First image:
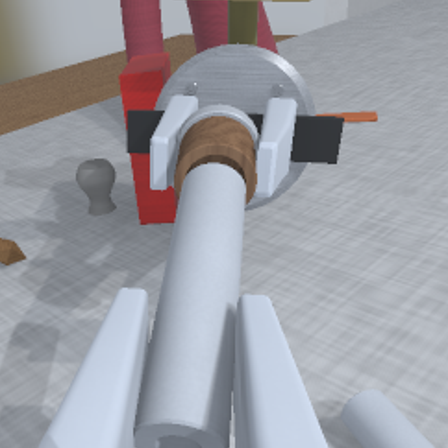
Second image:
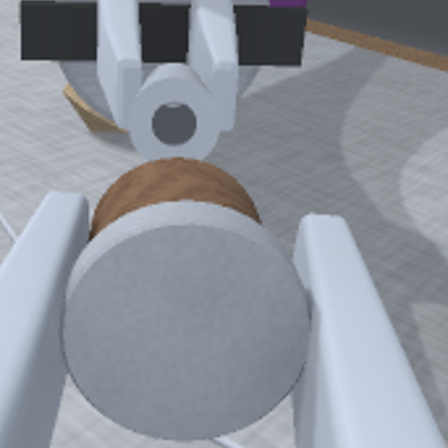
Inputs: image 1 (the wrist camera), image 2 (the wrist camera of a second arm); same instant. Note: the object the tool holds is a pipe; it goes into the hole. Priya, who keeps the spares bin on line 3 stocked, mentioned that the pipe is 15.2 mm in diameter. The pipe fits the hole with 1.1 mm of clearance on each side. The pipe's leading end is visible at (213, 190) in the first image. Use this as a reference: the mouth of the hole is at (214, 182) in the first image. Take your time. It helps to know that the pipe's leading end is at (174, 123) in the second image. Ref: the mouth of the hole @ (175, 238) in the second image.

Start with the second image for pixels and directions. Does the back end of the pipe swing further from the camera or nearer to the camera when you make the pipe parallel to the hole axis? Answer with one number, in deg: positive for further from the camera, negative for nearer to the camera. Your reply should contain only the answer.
-7.8

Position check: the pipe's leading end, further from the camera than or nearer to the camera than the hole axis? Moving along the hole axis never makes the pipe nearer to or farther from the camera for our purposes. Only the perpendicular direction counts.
nearer

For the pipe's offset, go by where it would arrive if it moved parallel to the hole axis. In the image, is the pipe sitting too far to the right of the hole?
Yes

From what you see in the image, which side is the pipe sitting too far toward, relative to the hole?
The right

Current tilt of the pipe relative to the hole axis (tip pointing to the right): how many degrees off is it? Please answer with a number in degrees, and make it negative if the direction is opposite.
-1.2

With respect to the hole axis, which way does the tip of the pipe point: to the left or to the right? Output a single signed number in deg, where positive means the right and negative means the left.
-1.2
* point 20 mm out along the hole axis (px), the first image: (212, 219)
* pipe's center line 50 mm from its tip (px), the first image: (190, 357)
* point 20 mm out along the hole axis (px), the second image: (170, 190)
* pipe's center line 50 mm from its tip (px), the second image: (173, 98)
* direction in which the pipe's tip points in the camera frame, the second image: [-0.06, 0.20, -0.98]
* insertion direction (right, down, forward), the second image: [-0.02, 0.33, -0.94]
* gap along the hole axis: 2.39 cm
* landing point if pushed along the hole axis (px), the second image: (181, 168)
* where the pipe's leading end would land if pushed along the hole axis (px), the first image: (216, 149)

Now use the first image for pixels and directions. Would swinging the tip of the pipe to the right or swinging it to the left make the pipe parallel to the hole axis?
left

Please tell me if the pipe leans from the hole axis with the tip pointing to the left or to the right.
right
